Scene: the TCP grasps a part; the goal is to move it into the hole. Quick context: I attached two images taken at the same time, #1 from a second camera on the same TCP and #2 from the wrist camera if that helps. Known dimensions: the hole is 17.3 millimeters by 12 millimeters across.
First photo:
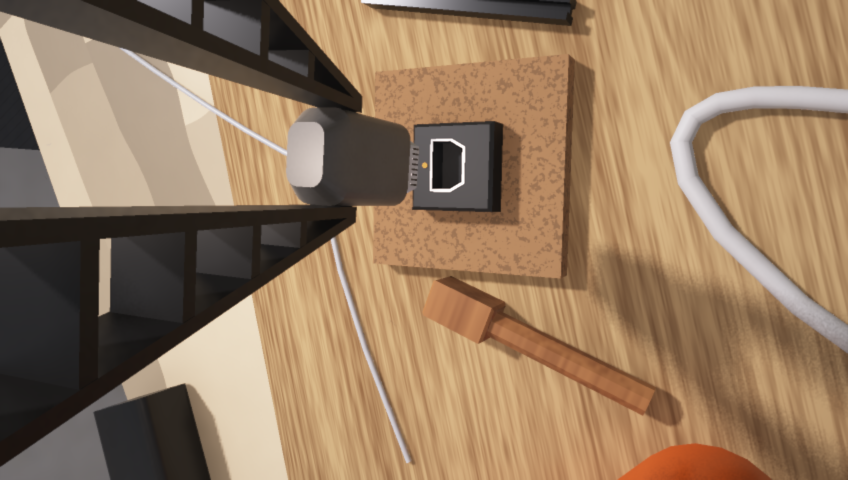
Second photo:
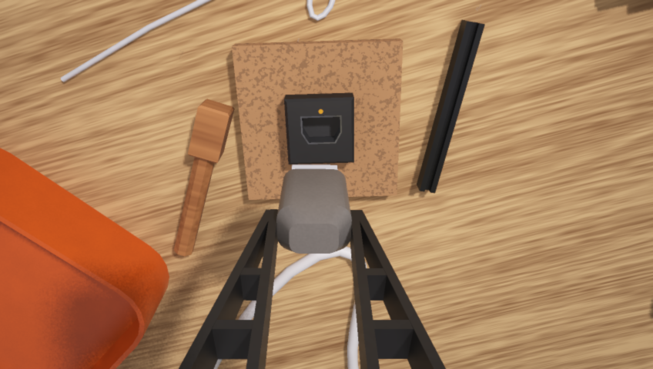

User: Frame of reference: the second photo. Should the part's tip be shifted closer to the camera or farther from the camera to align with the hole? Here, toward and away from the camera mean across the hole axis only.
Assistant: closer

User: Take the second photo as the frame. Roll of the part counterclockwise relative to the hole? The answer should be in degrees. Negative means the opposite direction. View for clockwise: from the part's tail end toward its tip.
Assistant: -3

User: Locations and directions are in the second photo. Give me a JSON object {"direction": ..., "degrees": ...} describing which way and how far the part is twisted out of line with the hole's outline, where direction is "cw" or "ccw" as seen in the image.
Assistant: {"direction": "cw", "degrees": 3}

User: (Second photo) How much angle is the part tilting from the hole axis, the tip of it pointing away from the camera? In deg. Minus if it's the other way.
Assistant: 0

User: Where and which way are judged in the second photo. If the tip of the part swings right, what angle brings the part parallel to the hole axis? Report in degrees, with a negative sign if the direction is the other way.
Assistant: 1

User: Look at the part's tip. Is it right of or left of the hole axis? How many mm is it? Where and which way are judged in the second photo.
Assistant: 2.5 mm left

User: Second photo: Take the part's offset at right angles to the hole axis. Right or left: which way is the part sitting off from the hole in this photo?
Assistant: left
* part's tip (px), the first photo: (401, 166)
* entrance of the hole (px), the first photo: (447, 165)
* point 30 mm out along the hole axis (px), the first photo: (406, 160)
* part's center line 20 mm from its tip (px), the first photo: (363, 161)
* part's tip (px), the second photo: (314, 178)
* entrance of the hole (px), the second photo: (321, 130)
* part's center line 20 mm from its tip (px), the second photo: (314, 202)
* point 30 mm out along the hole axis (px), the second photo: (321, 152)
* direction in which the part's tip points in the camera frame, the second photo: [-0.02, -0.41, 0.91]
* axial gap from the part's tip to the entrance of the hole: 43.4 mm
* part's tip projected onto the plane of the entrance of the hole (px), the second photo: (315, 141)
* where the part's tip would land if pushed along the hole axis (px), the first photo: (460, 173)
